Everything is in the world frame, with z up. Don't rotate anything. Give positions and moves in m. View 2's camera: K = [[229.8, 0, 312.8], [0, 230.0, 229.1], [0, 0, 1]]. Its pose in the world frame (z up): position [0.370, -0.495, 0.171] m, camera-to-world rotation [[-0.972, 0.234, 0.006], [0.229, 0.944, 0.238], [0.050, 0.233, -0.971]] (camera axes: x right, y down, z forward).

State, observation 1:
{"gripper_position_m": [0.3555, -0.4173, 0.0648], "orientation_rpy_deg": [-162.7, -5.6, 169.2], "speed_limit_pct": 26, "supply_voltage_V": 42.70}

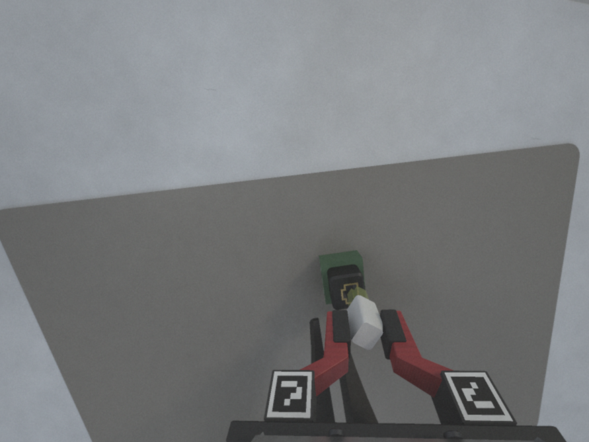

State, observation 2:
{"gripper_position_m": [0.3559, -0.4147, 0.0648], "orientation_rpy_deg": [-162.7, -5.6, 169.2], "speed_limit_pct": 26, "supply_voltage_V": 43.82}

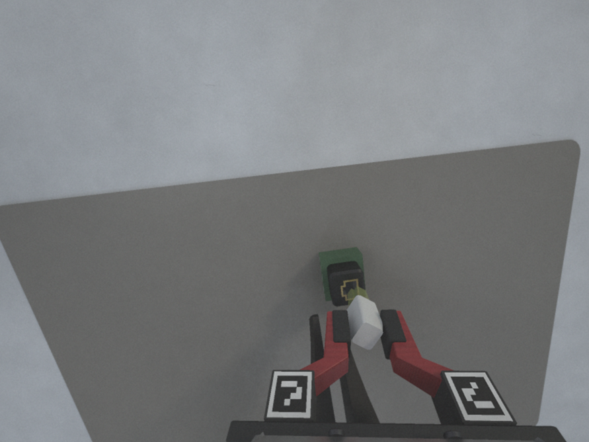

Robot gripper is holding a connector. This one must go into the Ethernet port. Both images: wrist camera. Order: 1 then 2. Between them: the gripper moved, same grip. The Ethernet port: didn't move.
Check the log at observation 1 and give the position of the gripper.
[0.3555, -0.4173, 0.0648]
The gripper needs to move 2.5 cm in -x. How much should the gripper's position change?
[-0.0250, 0.0000, 0.0000]
